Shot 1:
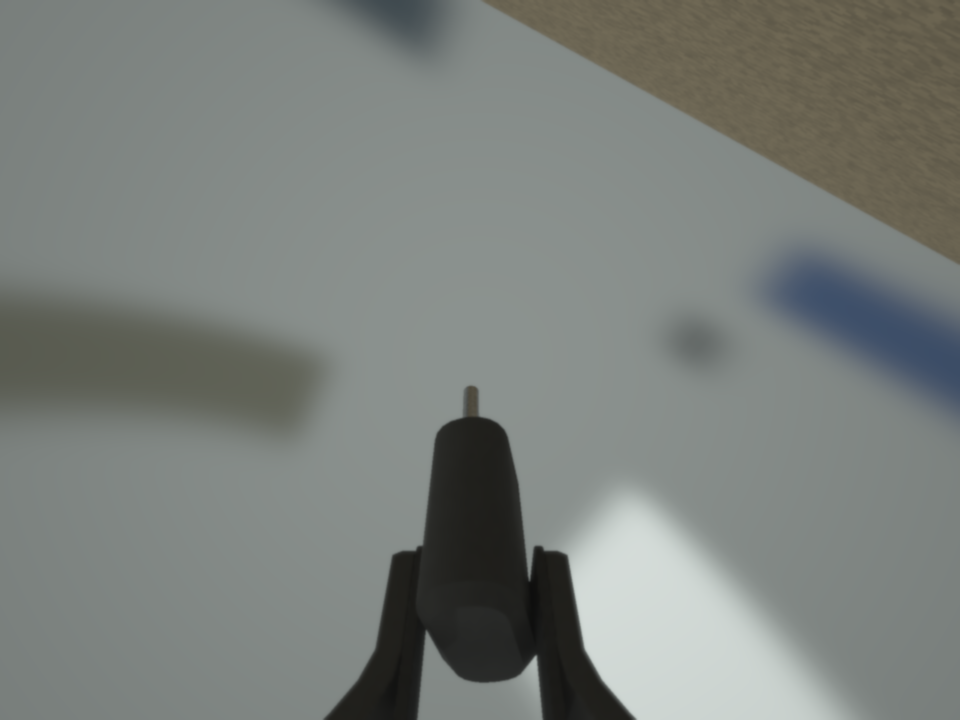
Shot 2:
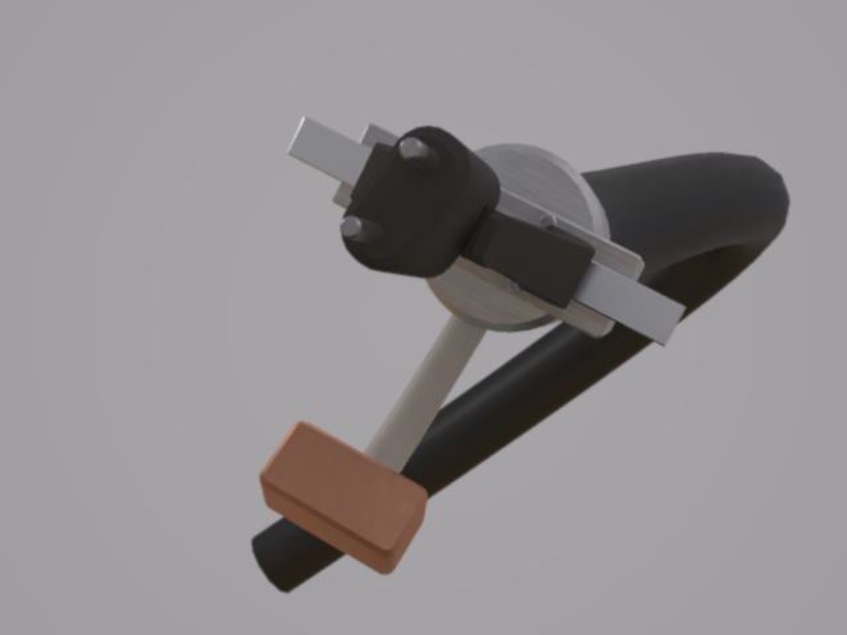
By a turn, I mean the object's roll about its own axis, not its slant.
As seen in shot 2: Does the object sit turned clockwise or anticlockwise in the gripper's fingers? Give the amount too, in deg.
clockwise, 11.5 deg
